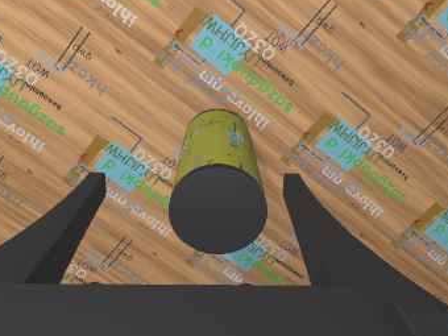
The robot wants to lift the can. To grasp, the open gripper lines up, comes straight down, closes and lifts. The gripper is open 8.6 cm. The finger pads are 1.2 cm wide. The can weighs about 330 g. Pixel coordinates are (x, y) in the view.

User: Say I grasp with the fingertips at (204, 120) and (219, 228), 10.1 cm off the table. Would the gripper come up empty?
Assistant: Yes.
